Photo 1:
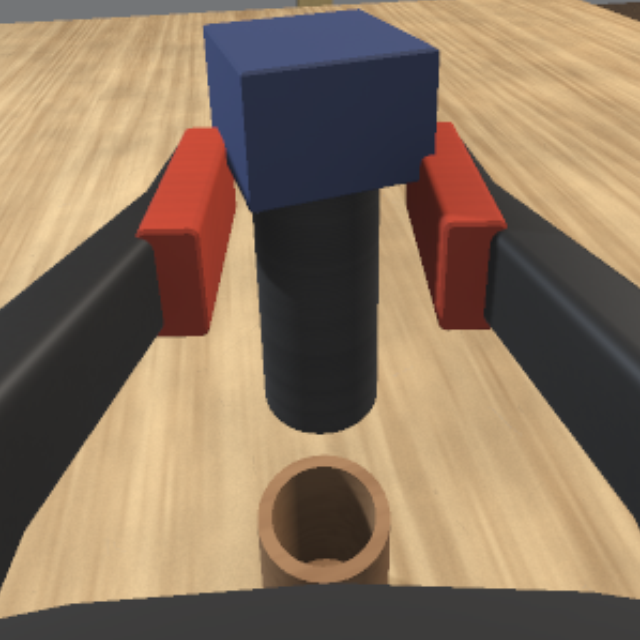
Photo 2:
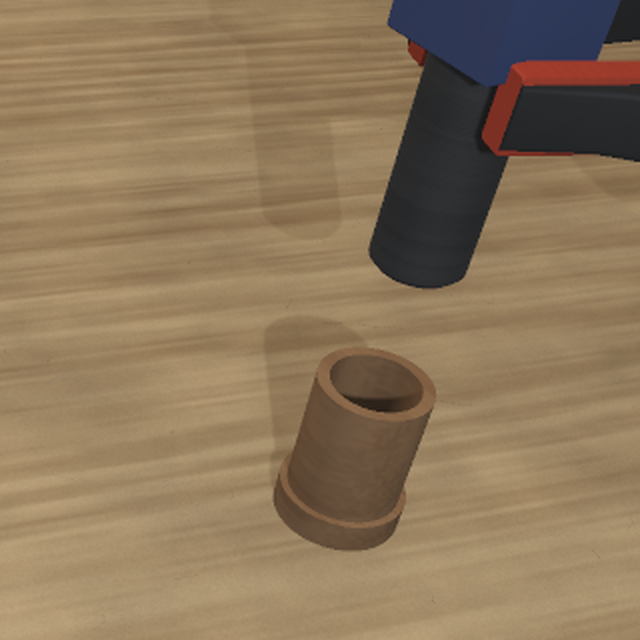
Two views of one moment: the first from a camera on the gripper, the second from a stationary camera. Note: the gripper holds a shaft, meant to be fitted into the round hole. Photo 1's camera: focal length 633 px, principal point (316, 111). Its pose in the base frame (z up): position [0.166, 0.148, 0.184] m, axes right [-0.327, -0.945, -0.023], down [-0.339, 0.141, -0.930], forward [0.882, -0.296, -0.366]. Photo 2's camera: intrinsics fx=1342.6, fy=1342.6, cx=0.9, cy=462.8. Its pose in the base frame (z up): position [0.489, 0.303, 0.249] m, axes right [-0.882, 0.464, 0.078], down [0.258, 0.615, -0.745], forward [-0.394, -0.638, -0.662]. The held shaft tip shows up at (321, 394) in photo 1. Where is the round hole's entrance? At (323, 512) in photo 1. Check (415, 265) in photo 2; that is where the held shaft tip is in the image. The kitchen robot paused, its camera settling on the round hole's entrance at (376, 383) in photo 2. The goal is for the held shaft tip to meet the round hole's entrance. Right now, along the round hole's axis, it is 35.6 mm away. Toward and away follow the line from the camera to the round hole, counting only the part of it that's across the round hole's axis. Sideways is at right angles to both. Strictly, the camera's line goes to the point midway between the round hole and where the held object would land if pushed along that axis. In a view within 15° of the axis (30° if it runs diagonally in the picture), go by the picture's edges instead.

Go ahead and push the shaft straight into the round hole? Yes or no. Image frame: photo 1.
Yes. It's lined up and straight, so guide it straight in.
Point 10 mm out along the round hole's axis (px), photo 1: (322, 481)
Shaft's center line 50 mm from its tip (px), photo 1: (315, 182)
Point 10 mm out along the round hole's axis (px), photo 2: (386, 351)
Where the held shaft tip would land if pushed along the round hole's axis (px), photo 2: (376, 382)
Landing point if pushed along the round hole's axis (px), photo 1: (324, 512)
